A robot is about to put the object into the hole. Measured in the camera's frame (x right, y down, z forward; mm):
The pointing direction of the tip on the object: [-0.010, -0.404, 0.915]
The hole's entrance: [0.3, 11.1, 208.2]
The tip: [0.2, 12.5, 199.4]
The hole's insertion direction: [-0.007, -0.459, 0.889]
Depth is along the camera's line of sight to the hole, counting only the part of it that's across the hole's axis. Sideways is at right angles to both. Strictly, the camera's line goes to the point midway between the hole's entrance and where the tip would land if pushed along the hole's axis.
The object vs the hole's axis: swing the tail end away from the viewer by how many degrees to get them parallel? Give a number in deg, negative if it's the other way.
3
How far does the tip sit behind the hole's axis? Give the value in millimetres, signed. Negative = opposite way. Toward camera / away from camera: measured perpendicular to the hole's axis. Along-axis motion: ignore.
-2.9
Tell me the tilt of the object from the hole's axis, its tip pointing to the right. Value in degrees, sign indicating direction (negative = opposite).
0
